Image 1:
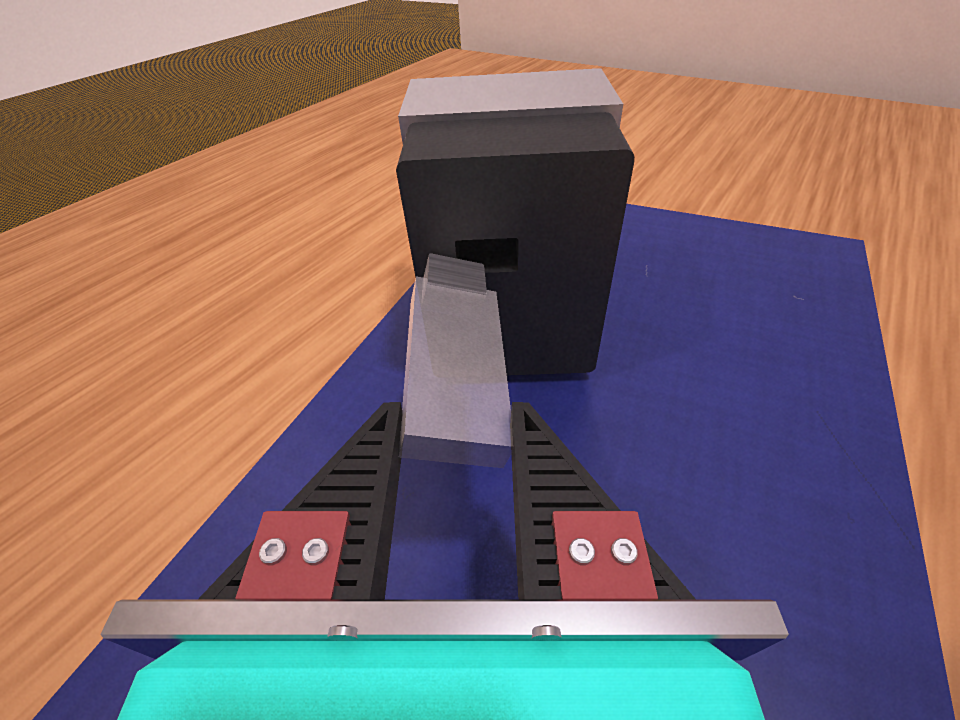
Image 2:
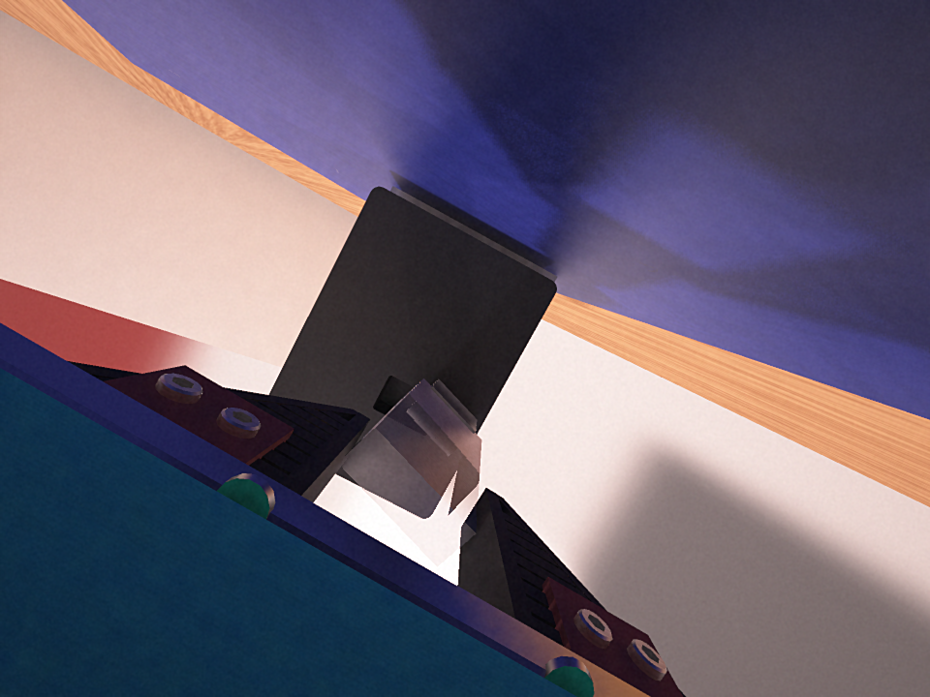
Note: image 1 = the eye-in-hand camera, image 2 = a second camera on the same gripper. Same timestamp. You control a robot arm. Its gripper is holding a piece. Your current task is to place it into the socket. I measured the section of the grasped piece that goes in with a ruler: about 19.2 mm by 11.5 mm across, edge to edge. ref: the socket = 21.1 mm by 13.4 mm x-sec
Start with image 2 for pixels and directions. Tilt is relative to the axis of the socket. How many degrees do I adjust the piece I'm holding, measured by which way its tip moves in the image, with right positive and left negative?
-3°
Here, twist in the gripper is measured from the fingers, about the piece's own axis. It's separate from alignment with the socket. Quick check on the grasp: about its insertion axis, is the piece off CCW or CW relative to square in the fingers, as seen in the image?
CW
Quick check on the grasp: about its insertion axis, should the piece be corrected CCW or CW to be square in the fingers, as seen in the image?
CCW
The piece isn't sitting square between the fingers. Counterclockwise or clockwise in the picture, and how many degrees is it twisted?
Clockwise, 15°
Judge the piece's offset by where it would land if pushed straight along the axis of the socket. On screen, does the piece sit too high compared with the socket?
No
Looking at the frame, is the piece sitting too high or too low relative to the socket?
Too low
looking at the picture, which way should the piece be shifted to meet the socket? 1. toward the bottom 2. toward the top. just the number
2
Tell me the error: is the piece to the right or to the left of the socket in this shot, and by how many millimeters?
To the right, 13.1 millimeters
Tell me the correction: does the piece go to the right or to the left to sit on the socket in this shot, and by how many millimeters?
To the left, 13.1 millimeters
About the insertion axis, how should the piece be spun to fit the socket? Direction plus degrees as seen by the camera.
CCW 18°
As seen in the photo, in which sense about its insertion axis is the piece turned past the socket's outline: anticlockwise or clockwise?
clockwise
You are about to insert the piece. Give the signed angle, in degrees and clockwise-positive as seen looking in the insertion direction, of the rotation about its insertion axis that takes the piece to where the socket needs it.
-18°
